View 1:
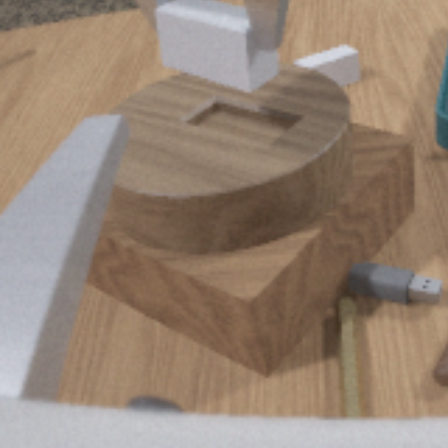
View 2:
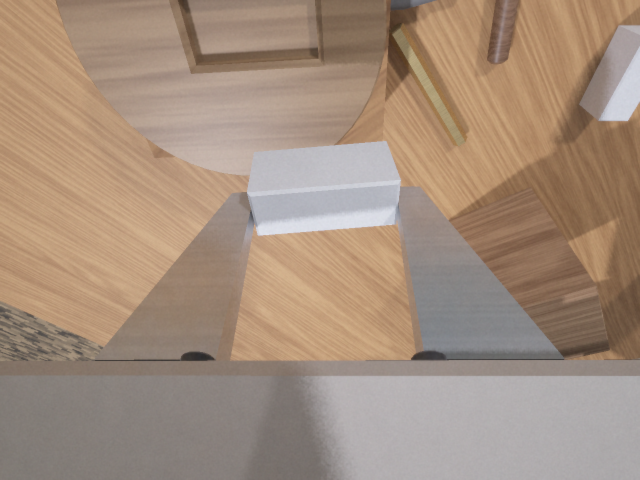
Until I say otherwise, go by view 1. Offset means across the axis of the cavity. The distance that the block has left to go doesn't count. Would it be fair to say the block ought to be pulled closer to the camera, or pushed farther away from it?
pushed
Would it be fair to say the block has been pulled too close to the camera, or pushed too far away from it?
pulled
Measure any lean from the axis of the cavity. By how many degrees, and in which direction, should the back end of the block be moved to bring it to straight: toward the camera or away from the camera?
3°, away from the camera
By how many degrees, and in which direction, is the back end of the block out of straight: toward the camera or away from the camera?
3°, toward the camera
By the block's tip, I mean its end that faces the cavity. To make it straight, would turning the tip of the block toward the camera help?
Yes
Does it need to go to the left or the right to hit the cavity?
right
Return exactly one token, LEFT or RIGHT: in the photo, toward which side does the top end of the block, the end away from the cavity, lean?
RIGHT
